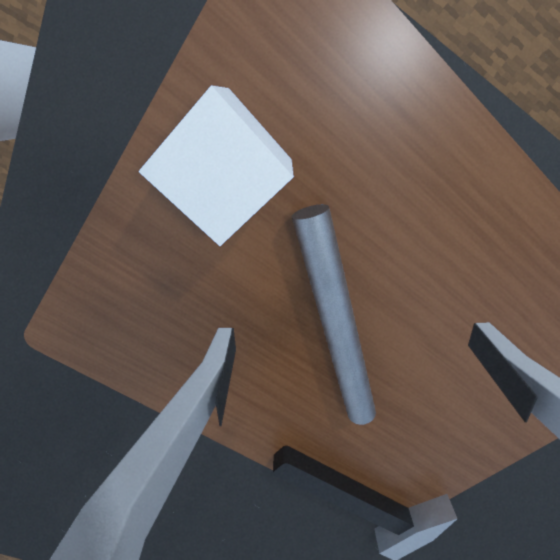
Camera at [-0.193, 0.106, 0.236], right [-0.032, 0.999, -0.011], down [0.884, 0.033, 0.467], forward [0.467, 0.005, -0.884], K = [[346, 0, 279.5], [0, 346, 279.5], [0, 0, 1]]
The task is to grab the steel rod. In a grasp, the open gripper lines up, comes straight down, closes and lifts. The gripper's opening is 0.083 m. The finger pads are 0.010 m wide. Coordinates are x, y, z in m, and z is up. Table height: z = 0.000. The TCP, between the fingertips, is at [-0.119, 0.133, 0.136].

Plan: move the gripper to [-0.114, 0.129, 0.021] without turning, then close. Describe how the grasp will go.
It slips out of the fingers as they lift.

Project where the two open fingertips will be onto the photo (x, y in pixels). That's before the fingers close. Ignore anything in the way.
[251, 237] and [378, 233]
